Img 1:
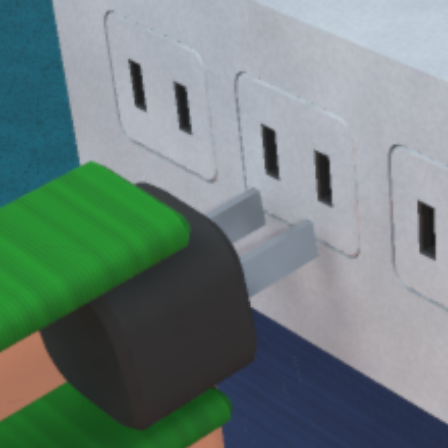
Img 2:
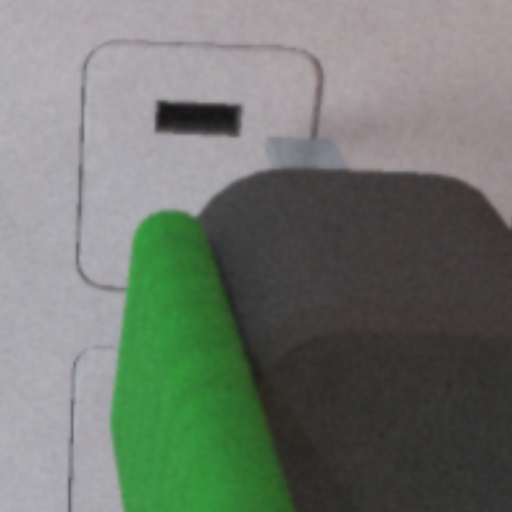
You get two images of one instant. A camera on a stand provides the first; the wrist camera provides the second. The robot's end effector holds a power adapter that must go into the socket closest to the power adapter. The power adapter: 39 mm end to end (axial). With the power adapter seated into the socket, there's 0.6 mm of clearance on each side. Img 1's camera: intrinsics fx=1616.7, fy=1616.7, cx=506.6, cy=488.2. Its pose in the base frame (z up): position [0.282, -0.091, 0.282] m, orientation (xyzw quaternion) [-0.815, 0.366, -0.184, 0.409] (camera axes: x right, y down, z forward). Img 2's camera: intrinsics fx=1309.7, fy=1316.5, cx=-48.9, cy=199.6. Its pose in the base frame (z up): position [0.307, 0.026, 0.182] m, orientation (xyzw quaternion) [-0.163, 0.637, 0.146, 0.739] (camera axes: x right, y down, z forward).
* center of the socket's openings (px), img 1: (296, 165)
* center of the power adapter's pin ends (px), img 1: (287, 220)
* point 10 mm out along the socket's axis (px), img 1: (242, 186)
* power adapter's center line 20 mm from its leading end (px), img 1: (182, 281)
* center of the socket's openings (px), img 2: (193, 176)
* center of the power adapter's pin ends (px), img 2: (286, 201)
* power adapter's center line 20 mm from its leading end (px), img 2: (338, 316)
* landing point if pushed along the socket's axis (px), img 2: (285, 193)
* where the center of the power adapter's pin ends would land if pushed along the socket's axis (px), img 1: (295, 217)

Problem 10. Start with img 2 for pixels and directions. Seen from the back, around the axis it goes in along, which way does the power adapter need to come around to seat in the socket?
Counterclockwise

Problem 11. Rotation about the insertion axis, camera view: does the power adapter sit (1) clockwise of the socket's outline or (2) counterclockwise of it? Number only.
1

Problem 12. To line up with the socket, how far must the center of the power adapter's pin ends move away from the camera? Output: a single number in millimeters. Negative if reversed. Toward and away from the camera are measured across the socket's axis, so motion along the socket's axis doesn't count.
-2.9
